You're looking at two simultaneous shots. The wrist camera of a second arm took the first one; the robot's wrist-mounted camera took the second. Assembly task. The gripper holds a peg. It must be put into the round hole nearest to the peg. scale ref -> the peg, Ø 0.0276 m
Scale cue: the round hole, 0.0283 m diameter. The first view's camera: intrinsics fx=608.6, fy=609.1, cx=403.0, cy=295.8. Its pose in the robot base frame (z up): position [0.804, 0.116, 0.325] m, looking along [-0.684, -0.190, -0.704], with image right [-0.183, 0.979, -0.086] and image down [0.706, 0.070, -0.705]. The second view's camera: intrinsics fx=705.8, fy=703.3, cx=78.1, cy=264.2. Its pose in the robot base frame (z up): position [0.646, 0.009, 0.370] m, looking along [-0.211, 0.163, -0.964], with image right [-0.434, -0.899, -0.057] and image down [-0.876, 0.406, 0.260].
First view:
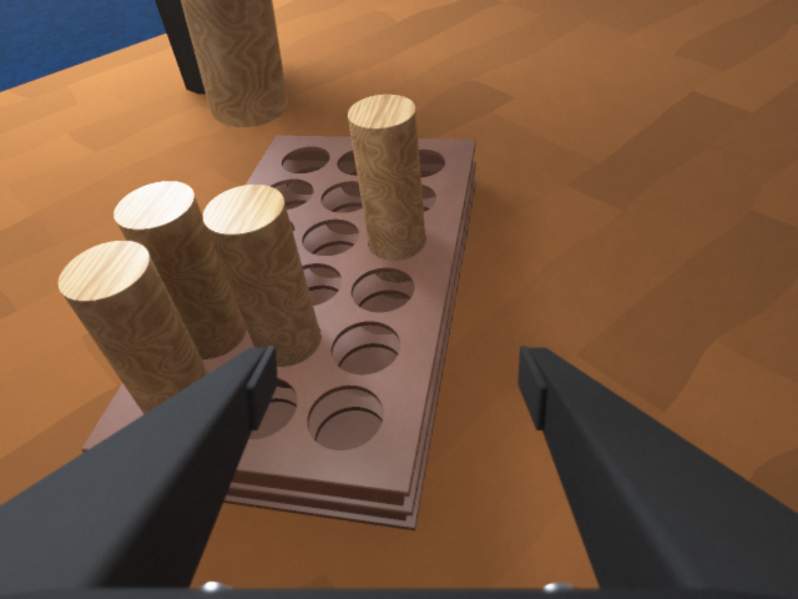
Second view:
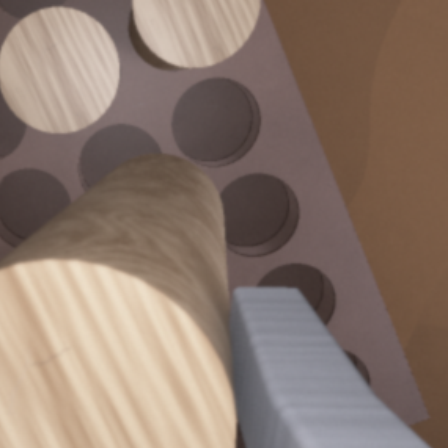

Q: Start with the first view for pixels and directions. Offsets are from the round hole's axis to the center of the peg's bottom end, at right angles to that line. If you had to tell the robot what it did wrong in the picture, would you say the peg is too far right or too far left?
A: I'd say it's too far left.
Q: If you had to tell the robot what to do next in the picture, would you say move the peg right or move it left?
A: I'd say move it right.
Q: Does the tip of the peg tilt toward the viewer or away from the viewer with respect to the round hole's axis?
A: Away
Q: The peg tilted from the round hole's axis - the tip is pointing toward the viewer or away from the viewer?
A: Away
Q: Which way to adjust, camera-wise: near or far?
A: Near.
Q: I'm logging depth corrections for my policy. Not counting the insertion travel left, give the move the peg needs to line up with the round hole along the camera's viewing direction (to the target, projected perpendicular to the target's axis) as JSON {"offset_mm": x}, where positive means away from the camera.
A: {"offset_mm": -5.8}
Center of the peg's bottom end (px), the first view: (249,104)
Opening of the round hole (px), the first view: (311,284)
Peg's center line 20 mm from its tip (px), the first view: (238,51)
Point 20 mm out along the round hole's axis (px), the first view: (302,250)
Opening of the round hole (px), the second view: (120,167)
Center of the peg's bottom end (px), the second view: (156,219)
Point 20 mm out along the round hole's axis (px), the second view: (121,176)
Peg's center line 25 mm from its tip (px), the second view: (145,244)
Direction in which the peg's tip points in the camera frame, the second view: [0.19, -0.24, 0.95]
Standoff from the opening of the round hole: 86.4 mm
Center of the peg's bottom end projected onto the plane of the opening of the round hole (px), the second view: (143,167)
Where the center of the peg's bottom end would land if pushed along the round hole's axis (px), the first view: (298,278)
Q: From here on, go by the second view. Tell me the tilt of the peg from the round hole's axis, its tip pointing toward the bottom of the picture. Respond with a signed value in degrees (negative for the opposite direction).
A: 1.0
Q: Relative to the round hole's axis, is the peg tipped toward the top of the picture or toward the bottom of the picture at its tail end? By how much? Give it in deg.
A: 1.0° up
